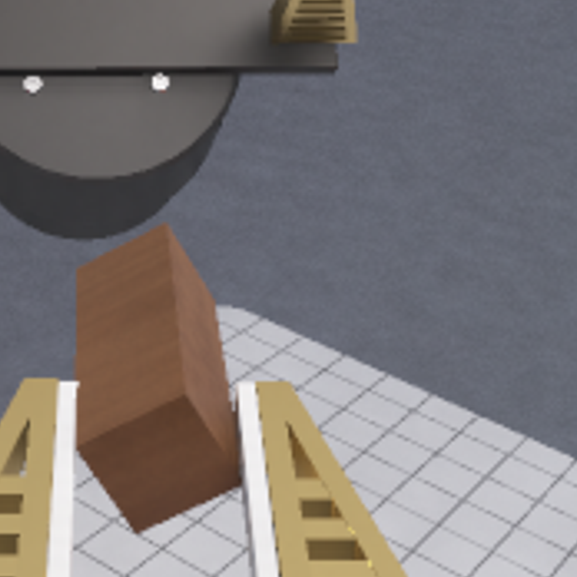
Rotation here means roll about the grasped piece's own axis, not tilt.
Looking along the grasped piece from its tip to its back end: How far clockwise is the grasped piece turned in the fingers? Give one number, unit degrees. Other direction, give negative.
30.2
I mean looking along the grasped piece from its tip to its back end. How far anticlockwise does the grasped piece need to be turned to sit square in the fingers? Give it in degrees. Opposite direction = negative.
30.2
